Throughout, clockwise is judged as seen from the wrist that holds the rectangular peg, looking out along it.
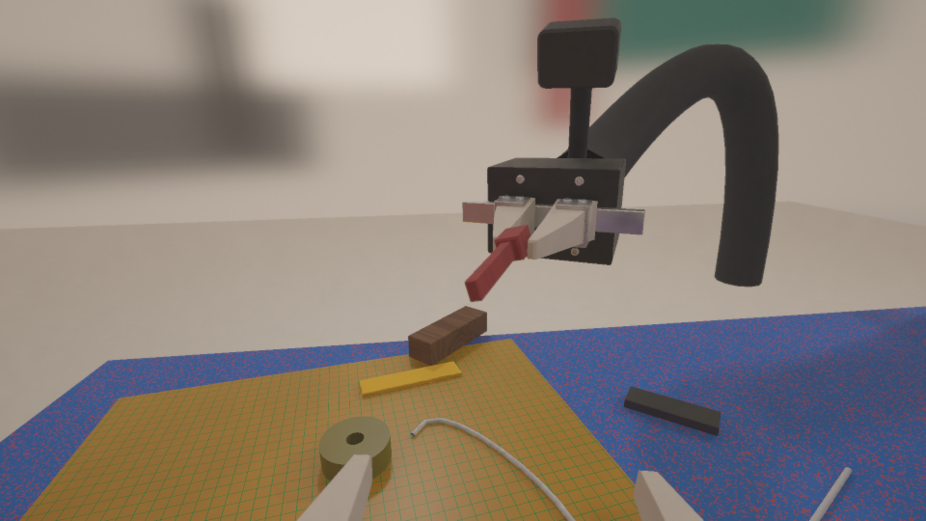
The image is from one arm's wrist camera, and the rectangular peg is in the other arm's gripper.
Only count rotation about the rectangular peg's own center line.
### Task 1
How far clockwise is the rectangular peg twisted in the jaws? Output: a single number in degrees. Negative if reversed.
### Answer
15

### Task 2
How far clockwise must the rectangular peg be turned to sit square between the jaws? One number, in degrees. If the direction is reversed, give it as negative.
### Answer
-15
